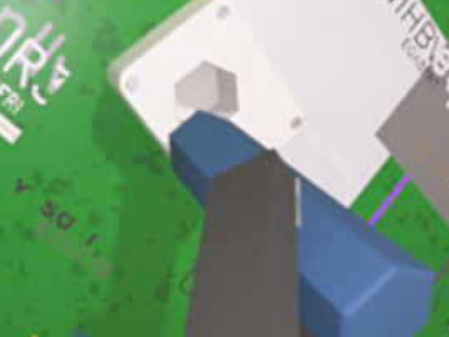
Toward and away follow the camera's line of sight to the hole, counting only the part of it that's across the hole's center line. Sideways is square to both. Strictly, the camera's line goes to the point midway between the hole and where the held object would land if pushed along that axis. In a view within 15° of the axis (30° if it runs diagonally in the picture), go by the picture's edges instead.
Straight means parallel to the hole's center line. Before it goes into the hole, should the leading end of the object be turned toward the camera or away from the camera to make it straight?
away
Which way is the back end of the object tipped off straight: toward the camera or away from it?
The back end is tipped away from the camera.
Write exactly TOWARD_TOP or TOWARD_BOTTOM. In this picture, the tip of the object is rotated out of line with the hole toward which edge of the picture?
TOWARD_TOP
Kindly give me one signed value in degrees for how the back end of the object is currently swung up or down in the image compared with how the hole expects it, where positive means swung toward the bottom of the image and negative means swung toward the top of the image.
+4°
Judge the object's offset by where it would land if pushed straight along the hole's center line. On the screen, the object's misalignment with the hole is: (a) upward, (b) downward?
(b) downward
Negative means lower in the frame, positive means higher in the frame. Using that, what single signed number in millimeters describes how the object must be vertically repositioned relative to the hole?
+17 mm
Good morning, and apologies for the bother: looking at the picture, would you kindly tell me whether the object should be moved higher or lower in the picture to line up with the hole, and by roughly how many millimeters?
Higher, by 17 mm
